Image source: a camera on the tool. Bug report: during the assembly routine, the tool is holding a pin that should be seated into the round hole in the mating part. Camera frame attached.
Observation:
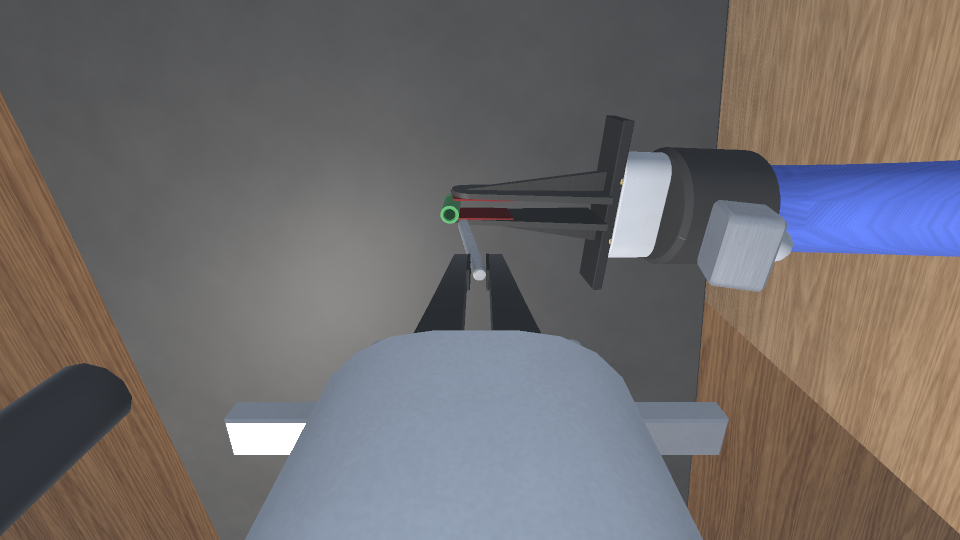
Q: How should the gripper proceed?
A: Tilt the pin's back end 8.3° to the left, pivoting on its tip. Move the pin 7 mm to the left and 3 mm nearer to the camera. Then guide it straight in.
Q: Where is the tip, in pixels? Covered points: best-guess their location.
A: [463, 224]
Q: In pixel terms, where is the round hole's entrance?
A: [449, 214]
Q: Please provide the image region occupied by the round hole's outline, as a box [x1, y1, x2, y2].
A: [444, 209, 455, 220]
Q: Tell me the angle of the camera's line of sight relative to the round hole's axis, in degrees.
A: 18.5°
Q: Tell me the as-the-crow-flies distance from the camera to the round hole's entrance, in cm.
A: 22.2 cm
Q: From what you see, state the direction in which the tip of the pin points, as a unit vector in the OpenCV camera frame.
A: [-0.15, -0.42, 0.90]
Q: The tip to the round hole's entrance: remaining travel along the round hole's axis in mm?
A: 2 mm
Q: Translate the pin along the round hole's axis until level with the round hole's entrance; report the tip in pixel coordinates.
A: [463, 223]
